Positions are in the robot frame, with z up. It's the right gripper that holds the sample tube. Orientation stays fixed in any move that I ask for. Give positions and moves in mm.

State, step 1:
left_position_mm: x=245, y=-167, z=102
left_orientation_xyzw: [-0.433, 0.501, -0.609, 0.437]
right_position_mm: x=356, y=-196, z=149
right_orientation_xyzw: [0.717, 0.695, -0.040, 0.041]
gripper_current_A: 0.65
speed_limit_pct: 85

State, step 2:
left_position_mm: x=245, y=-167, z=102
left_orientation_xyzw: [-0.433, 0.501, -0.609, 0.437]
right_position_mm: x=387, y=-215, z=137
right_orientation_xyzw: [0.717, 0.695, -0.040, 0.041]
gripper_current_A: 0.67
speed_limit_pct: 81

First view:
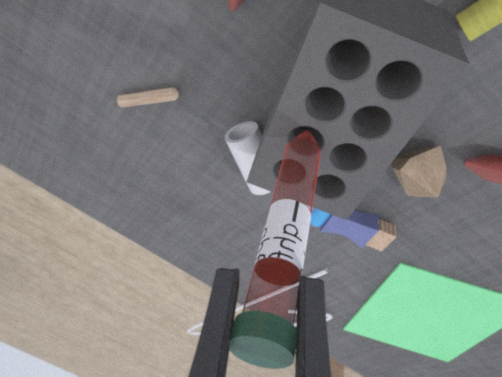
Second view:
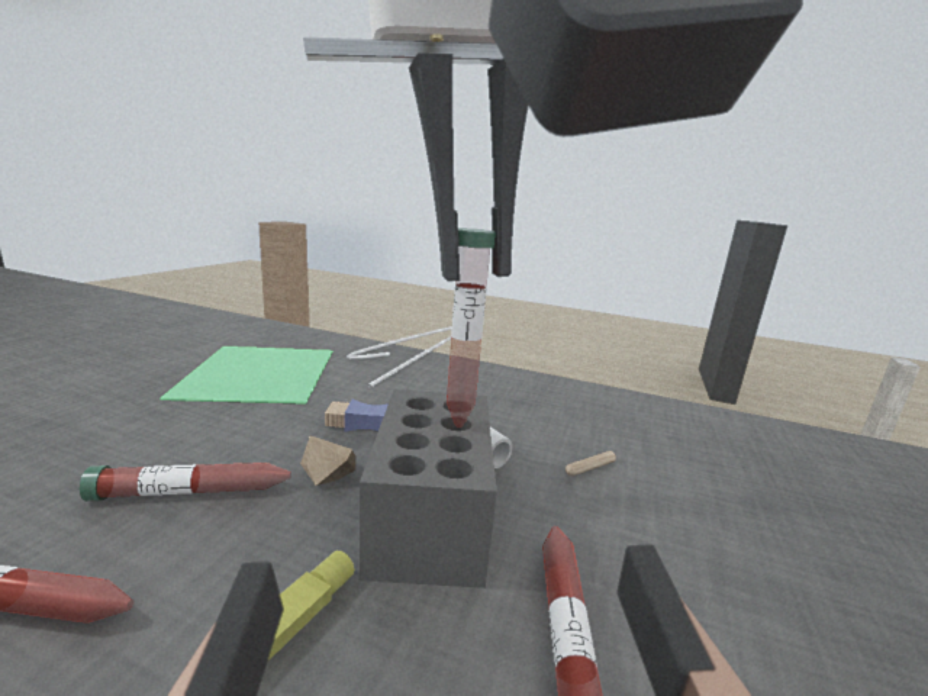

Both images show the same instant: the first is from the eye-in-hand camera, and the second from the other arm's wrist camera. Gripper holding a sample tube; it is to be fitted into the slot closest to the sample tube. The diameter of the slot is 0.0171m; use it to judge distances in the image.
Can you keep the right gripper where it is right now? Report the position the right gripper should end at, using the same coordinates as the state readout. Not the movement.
x=387, y=-215, z=137
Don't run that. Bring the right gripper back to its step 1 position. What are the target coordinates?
x=356, y=-196, z=149
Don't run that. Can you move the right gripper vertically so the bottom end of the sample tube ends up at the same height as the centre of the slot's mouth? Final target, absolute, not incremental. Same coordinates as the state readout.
x=387, y=-215, z=136
